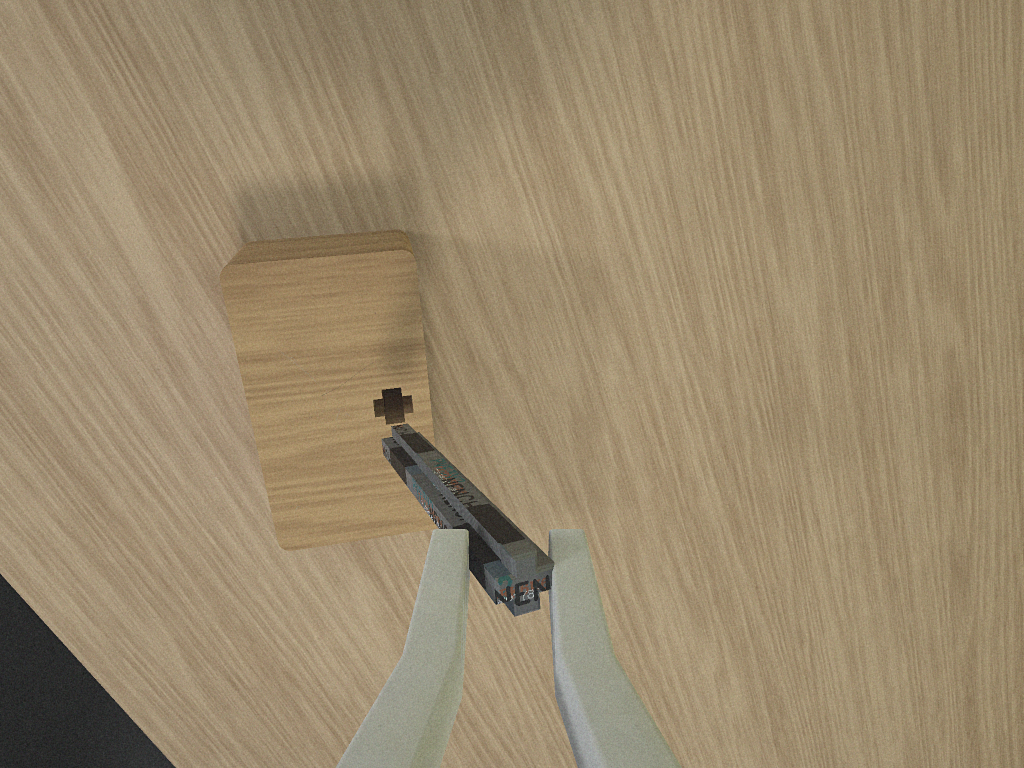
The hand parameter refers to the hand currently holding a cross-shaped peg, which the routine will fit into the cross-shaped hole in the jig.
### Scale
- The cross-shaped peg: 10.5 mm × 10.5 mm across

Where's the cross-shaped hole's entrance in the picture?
(393, 406)
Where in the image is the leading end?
(400, 442)
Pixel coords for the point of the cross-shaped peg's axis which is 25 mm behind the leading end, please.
(425, 469)
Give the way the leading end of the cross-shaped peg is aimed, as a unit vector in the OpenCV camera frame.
[-0.38, -0.18, 0.91]
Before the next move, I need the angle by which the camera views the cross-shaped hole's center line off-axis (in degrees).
24
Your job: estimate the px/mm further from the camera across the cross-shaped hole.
2.9
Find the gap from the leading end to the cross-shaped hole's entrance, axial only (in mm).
26.6
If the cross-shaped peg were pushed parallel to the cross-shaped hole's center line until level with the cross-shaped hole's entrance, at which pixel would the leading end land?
(396, 403)
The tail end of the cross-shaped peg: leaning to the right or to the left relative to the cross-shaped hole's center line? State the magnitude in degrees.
12° right
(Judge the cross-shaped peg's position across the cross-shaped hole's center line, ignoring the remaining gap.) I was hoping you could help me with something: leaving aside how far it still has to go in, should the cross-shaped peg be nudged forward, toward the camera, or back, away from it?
back
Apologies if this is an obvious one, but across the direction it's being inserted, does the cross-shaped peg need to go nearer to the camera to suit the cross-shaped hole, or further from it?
further
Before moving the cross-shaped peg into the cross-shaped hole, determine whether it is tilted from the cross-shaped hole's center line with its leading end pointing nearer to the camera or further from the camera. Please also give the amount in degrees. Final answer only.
10° further
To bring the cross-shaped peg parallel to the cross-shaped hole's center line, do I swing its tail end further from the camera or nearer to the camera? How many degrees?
10° further
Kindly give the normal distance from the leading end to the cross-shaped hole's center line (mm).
1.4
